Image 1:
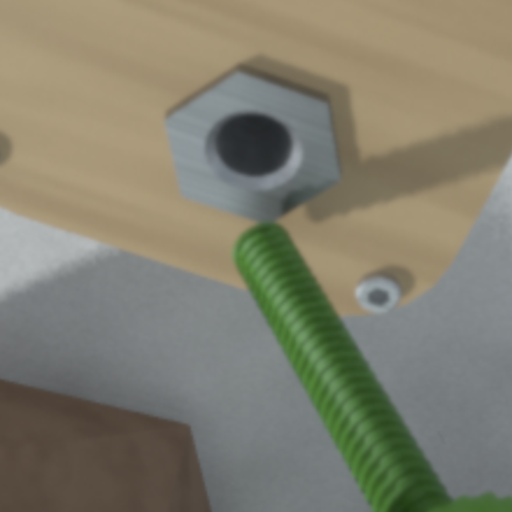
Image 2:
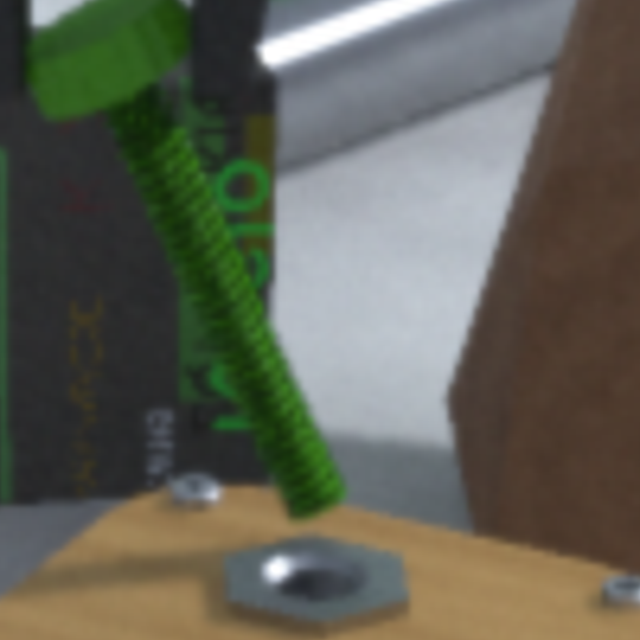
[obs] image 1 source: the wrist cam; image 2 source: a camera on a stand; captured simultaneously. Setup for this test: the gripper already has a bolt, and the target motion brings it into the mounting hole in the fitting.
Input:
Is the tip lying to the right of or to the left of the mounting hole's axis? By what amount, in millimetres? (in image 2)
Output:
0.0 mm

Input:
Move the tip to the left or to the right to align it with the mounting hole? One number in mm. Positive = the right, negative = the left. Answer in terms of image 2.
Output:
0.0

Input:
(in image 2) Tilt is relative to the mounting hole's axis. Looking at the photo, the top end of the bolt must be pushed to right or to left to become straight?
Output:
right

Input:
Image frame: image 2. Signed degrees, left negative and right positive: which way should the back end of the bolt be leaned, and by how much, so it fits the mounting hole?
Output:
+26°

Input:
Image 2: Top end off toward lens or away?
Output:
away

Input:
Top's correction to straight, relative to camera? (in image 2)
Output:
3° toward the camera.

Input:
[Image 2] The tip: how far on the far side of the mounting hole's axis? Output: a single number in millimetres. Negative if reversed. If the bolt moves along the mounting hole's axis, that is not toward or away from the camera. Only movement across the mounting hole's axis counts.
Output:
9.4
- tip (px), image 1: (259, 245)
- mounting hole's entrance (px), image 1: (253, 150)
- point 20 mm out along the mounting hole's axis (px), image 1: (231, 295)
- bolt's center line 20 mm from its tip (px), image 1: (343, 387)
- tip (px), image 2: (318, 505)
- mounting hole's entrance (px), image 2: (316, 577)
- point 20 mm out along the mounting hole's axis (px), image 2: (322, 348)
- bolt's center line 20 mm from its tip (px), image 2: (222, 294)
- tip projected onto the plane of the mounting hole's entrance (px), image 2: (317, 531)
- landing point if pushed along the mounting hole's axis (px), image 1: (261, 229)
